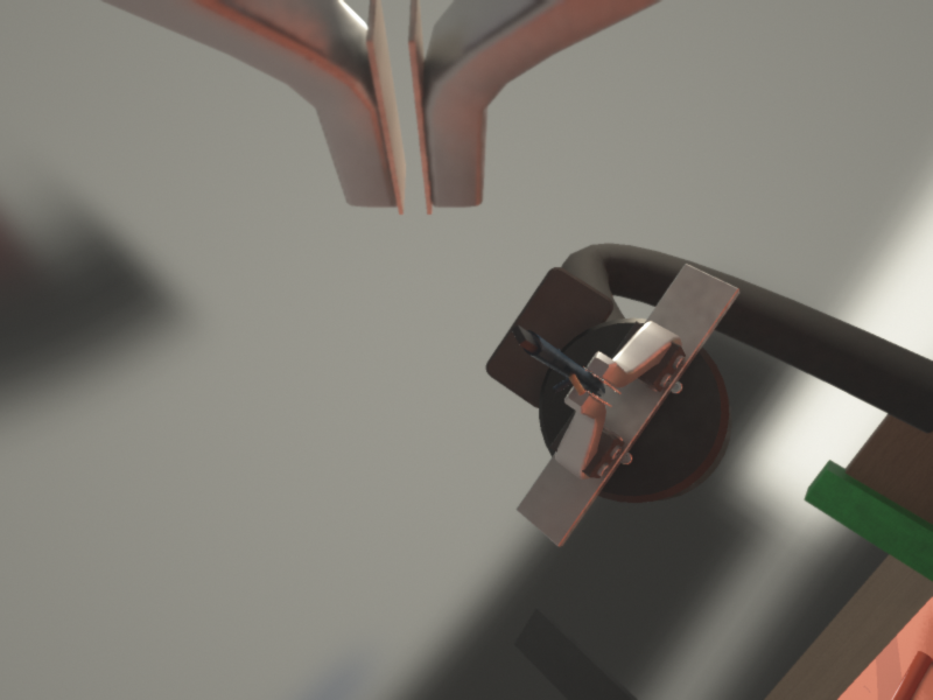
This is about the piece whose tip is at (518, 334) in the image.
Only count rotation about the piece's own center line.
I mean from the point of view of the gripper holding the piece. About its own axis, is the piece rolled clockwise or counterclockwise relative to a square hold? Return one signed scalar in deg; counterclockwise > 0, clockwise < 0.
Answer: 24.2
